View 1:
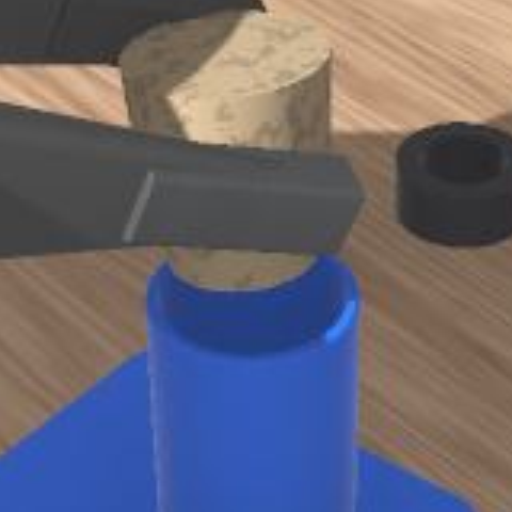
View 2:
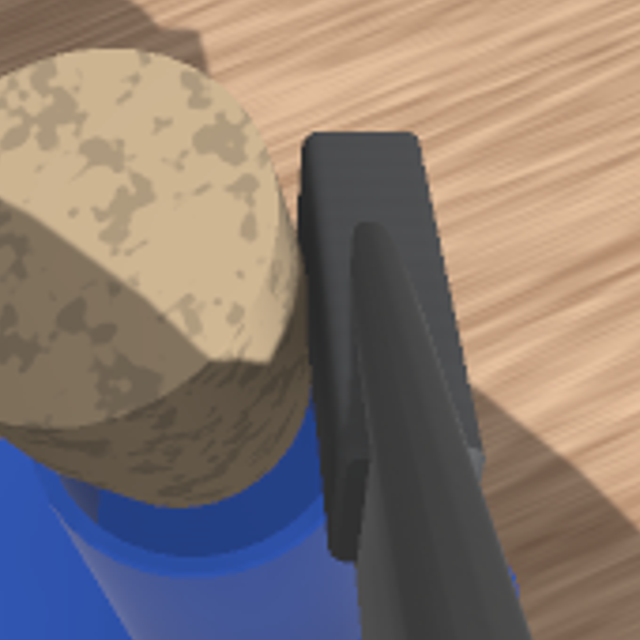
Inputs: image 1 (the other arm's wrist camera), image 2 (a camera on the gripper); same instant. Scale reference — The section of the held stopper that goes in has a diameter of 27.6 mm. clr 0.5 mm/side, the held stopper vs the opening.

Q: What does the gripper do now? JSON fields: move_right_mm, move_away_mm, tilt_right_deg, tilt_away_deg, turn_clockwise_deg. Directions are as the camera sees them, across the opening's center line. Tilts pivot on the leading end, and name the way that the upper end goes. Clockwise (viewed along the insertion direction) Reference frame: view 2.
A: {"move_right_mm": 0.3, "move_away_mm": 1.2, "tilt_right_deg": 8, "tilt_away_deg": -1, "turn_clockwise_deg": 0}
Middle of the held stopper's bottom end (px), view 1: [243, 253]
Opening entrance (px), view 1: [252, 293]
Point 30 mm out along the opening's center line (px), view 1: [248, 123]
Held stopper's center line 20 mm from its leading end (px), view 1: [231, 130]
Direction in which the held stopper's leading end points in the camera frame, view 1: [0.05, 0.85, 0.52]
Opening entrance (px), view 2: [195, 400]
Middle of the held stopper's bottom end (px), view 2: [186, 381]
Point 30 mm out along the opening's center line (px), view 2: [152, 256]
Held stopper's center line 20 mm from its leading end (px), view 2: [121, 291]
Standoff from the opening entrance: 7.9 mm
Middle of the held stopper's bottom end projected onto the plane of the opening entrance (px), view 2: [196, 413]
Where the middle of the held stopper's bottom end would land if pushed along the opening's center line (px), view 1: [244, 295]
